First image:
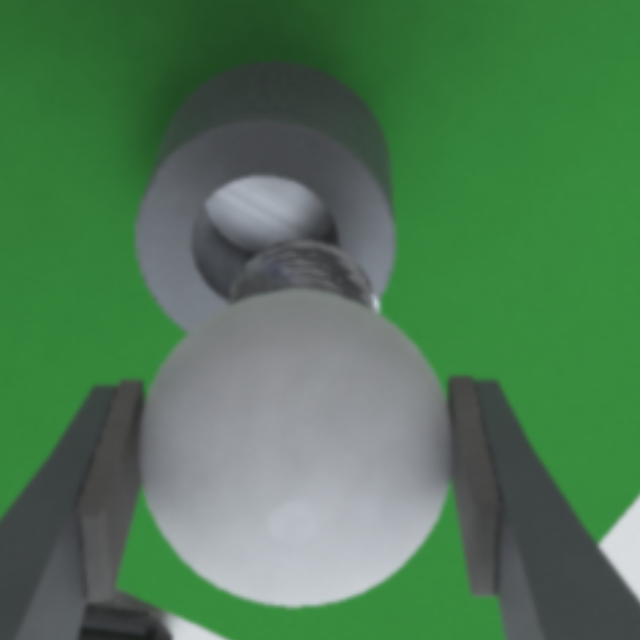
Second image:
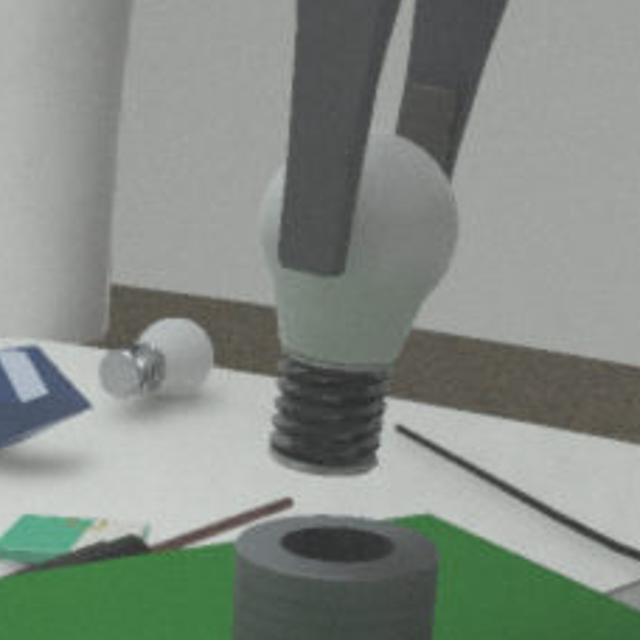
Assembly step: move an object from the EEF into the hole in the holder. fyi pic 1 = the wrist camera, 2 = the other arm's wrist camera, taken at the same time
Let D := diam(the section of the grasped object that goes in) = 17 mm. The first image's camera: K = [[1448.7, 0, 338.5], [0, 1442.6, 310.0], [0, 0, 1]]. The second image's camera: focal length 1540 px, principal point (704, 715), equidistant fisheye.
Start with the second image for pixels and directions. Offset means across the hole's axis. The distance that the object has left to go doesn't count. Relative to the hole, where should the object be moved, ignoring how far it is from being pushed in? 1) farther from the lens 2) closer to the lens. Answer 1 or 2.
1
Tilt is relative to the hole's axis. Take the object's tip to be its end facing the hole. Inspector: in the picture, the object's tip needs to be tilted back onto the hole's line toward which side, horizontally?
Right
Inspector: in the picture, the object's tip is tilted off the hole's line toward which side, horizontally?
Left
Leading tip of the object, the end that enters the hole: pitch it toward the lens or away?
Toward the lens
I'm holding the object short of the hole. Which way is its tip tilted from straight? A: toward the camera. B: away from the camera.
B
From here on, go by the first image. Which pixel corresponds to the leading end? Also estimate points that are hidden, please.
(303, 307)
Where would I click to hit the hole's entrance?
(265, 245)
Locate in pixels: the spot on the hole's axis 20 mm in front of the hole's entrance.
(254, 320)
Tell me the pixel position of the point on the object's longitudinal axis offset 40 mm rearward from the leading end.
(295, 472)
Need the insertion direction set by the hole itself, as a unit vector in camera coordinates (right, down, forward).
[0.01, -0.45, 0.89]
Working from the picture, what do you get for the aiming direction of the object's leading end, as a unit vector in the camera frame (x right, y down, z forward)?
[-0.01, -0.36, 0.93]
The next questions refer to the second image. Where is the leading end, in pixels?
(321, 459)
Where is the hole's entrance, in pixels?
(337, 544)
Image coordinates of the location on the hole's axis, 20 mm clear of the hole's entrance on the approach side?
(346, 417)
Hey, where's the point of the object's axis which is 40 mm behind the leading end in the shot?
(365, 193)
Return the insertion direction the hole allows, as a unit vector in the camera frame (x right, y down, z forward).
[-0.14, 0.91, 0.39]
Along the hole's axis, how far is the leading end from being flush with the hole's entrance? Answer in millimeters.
14.3 mm
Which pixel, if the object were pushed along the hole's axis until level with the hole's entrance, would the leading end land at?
(316, 551)
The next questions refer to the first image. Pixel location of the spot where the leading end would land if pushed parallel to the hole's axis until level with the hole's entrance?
(307, 254)
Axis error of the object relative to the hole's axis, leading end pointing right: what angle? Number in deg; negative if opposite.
0
